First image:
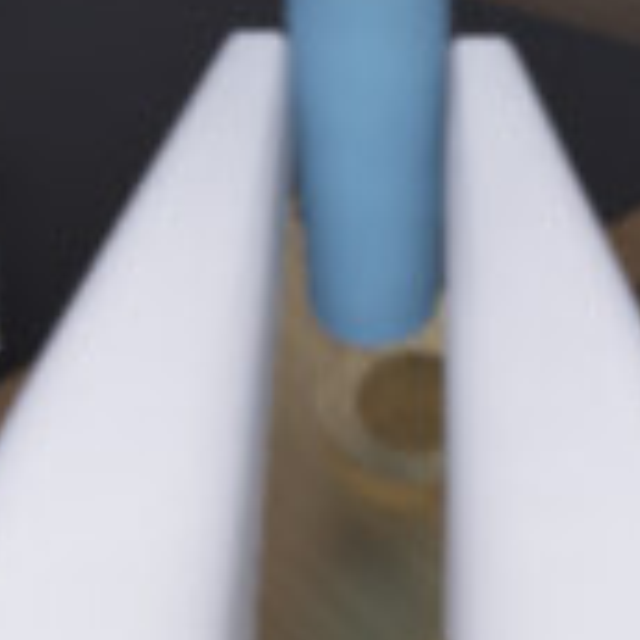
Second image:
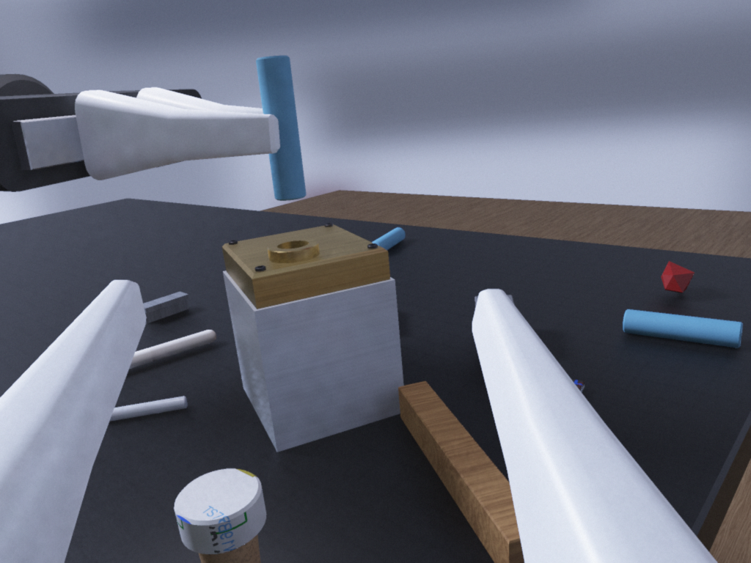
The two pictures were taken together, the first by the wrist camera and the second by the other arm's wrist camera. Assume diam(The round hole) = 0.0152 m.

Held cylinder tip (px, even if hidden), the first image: [374, 297]

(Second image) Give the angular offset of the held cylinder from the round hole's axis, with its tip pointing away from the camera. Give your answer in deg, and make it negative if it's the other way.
-0.6
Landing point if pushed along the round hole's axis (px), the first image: [375, 403]
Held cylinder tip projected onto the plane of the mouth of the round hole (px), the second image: [296, 241]

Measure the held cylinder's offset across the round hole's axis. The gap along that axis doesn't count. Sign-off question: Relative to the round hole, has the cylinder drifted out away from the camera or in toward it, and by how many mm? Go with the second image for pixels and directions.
Out away from the camera, 4.8 mm
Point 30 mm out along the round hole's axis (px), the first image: [421, 246]
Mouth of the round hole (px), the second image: [292, 244]
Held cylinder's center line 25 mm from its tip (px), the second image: [283, 144]
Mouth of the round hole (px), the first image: [416, 400]

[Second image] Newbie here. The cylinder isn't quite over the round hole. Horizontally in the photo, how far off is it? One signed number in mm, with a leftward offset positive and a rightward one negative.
-2.0 mm

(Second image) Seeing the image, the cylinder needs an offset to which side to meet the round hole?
The left
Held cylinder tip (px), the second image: [290, 198]
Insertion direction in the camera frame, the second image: [0.09, 0.94, 0.31]
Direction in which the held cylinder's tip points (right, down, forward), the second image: [0.09, 0.95, 0.30]
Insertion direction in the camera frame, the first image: [-0.06, 0.73, 0.68]
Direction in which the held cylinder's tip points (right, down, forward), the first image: [-0.05, 0.73, 0.68]

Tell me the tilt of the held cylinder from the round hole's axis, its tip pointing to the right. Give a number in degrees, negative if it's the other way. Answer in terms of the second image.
-0.3

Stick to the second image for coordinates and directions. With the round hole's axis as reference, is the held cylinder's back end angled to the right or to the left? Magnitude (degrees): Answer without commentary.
0.3° right
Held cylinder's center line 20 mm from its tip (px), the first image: [370, 178]

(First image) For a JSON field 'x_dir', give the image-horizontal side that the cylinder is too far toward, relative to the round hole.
left

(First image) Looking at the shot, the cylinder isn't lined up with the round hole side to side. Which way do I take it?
Right
